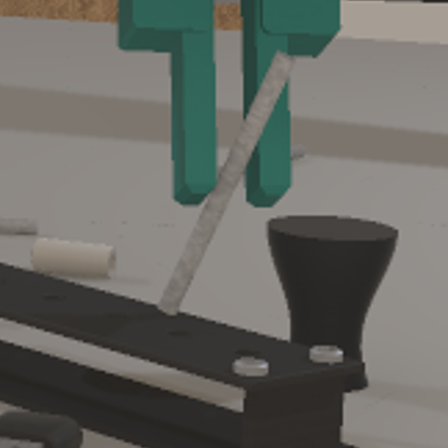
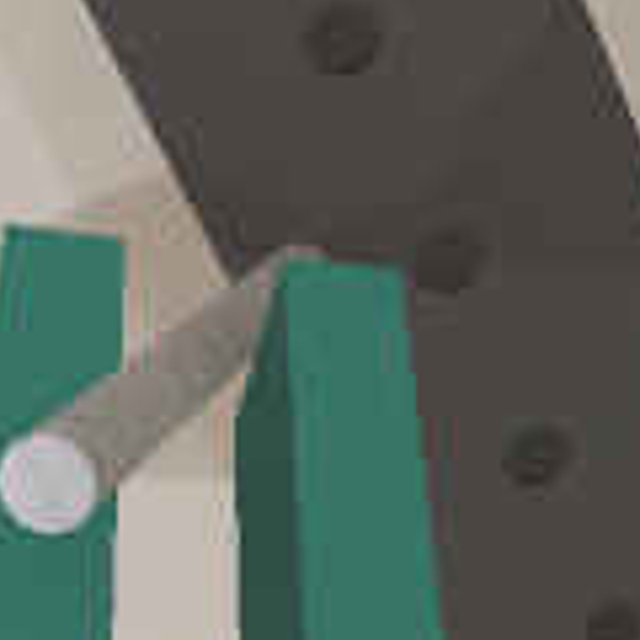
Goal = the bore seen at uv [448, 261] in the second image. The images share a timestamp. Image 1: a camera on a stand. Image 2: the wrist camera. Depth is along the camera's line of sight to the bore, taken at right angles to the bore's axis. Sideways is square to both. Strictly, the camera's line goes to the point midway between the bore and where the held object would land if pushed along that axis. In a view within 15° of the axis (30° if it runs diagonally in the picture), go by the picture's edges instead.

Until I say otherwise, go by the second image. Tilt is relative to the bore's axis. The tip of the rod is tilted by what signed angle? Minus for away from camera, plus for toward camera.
-20°
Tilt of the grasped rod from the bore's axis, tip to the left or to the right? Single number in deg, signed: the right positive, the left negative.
+10
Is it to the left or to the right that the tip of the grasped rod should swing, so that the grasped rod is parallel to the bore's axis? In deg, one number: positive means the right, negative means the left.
-10
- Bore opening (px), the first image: [114, 315]
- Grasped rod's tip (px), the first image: [166, 310]
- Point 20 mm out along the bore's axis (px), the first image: [119, 221]
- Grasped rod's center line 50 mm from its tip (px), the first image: [264, 102]
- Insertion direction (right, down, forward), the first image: [-0.05, 1.00, 0.06]
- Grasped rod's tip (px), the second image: [299, 271]
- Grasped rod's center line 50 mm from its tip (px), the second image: [116, 425]
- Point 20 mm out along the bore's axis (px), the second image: [510, 376]
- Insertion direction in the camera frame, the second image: [-0.07, -0.26, 0.96]
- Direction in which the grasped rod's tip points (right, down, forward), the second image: [0.24, -0.02, 0.97]
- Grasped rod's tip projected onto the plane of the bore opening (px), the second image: [297, 267]
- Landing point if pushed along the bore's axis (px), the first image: [166, 314]
